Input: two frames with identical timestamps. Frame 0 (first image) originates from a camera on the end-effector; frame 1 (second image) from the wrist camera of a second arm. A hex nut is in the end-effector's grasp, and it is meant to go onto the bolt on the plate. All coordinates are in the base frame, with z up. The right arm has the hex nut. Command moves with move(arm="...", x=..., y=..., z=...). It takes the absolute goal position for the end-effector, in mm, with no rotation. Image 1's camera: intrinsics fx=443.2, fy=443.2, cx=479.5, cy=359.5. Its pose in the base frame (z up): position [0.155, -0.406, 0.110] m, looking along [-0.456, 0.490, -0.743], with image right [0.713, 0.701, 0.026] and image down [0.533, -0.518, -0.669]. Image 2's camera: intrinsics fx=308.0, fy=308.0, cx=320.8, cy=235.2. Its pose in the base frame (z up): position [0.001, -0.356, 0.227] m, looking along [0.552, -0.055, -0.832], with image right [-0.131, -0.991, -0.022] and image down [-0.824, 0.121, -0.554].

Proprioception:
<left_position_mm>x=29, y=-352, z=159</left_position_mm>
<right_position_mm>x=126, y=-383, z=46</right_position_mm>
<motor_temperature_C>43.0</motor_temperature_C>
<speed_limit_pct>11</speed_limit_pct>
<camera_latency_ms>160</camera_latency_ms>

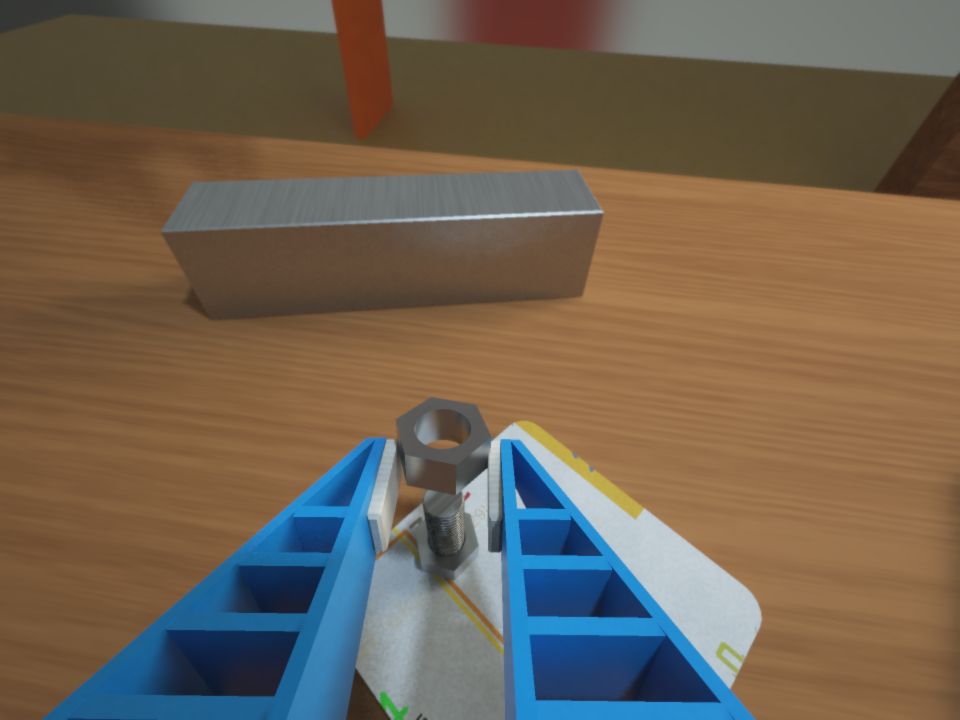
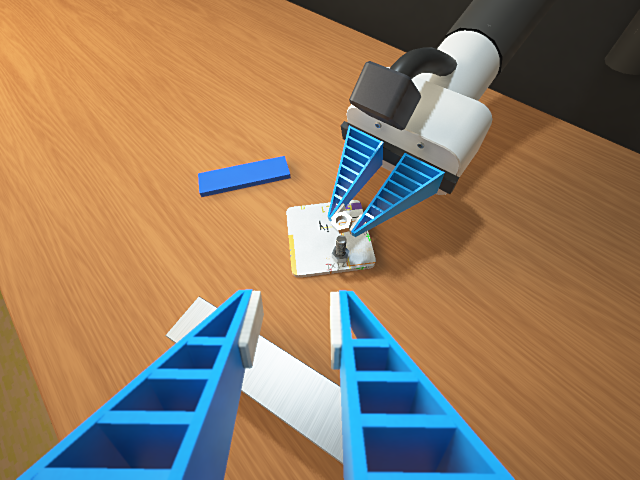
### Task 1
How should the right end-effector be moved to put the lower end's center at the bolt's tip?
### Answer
move(arm="right", x=125, y=-383, z=29)
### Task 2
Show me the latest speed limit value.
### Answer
11%
